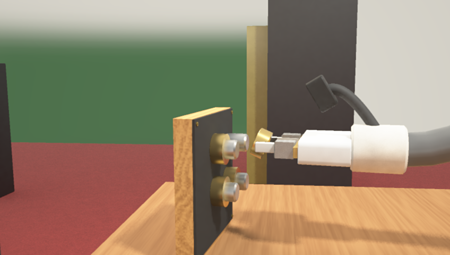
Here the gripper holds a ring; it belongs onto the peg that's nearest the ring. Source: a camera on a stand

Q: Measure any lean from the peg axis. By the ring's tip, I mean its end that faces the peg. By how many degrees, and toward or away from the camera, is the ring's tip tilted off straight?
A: 6 degrees, toward the camera.
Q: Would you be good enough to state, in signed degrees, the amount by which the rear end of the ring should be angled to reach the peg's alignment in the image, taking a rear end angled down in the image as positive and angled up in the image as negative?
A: -23°
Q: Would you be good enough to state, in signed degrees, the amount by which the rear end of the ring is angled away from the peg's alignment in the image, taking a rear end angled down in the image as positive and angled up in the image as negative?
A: +23°
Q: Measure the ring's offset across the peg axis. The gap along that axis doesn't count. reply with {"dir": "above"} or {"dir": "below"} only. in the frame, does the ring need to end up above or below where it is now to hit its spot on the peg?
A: {"dir": "below"}
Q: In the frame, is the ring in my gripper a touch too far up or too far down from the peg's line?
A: up
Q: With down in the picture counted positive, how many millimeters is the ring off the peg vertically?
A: -3.2 mm
